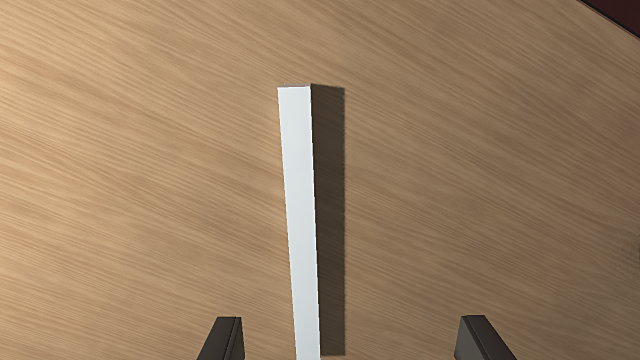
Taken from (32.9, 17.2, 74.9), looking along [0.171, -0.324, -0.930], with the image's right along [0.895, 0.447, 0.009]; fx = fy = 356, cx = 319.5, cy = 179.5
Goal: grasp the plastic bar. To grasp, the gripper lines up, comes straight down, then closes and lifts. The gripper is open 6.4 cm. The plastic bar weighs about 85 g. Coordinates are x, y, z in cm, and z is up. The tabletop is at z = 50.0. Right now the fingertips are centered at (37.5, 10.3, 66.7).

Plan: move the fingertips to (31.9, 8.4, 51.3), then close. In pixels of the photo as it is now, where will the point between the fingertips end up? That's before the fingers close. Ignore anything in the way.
(247, 155)

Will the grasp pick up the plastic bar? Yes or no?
No

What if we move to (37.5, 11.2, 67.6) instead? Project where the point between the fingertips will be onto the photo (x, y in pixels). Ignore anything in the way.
(370, 339)
